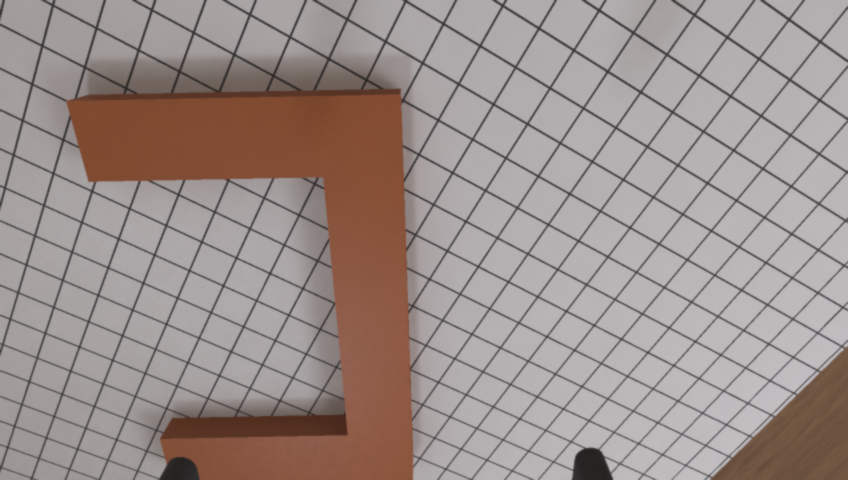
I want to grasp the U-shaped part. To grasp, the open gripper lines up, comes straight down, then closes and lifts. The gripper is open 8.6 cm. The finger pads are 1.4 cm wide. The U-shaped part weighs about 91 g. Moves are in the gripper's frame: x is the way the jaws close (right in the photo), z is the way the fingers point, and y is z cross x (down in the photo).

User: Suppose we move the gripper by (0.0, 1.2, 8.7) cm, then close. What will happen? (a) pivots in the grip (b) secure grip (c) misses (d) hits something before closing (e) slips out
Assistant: b

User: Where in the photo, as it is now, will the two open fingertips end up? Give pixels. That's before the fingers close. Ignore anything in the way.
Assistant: (287, 320) and (511, 315)

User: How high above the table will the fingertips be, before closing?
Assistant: 0.5 cm

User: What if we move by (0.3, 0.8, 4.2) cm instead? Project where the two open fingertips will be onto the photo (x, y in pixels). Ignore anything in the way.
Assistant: (264, 386) and (544, 380)

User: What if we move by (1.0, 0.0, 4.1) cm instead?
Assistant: (284, 367) and (570, 360)

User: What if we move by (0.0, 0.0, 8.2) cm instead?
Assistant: (281, 300) and (515, 294)

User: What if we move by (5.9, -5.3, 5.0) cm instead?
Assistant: (445, 183) and (757, 176)

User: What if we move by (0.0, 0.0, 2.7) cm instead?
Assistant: (235, 400) and (547, 393)
